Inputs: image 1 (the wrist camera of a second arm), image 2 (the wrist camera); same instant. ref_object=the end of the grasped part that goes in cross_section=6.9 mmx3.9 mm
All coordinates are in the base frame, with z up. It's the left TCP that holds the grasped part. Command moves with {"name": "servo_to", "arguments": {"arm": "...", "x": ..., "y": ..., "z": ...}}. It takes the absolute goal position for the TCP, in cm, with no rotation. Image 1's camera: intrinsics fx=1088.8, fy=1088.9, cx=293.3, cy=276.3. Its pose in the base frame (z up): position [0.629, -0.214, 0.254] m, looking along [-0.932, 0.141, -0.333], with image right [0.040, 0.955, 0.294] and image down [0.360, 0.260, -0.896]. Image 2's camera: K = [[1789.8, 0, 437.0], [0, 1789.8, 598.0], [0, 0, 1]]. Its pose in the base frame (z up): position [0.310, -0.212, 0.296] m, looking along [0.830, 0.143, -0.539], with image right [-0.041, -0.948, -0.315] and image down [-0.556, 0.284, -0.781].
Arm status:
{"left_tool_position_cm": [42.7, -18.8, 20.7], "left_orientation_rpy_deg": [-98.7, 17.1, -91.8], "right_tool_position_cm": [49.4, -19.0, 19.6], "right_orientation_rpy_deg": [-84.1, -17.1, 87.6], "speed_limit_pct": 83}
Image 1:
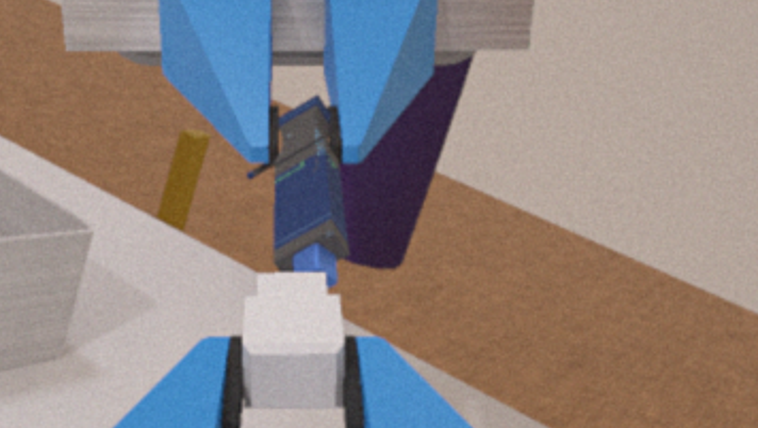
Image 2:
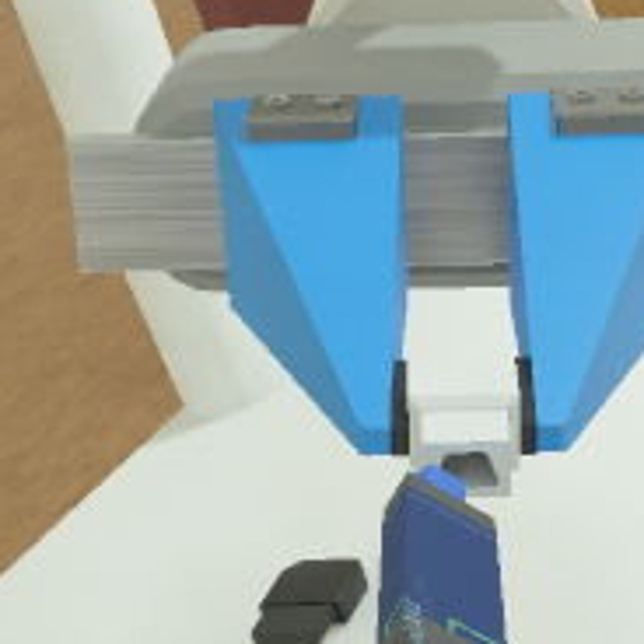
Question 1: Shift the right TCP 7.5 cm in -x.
{"name": "servo_to", "arguments": {"arm": "right", "x": 41.9, "y": -19.0, "z": 19.6}}

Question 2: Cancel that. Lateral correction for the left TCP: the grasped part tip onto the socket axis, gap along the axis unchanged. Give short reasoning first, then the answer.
Now at [42.7, -18.8, 20.7]
Move by [0.0, -0.3, -0.1]
x: 42.7 + 0.0 = 42.7
y: -18.8 - 0.3 = -19.1
z: 20.7 - 0.1 = 20.6
Final answer: {"name": "servo_to", "arguments": {"arm": "left", "x": 42.7, "y": -19.1, "z": 20.6}}
